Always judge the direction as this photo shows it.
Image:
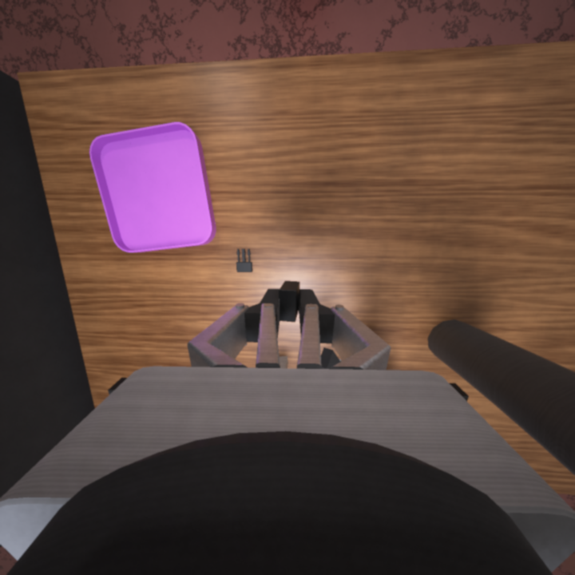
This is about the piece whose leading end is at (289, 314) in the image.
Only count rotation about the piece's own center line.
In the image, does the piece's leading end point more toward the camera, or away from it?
away

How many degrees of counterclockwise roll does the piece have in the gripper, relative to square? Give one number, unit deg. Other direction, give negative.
-9
